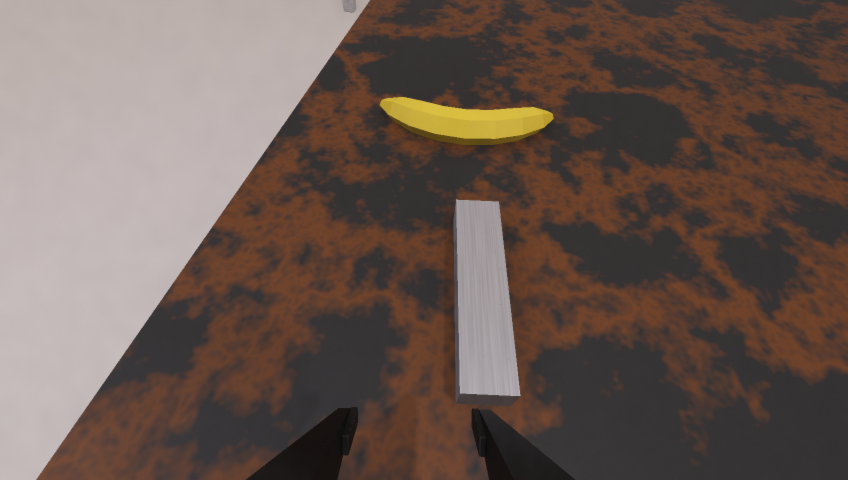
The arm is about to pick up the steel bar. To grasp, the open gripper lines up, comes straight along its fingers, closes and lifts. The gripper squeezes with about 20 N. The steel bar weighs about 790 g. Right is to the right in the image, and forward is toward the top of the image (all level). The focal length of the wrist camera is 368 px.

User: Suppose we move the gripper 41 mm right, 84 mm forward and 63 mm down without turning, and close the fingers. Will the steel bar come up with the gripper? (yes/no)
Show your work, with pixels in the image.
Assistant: Open fingertips: (448, 291) and (512, 292)
Their height above the table: 18 mm
Way in: clear.
The fingers overlap it by 9 mm from their tips.
Width at the pads: 31 mm
Once gripped, the pads press on it head-on.
Weight: about 790 g
Center of mass: (480, 289)
The pads can hold that.
Answer: yes
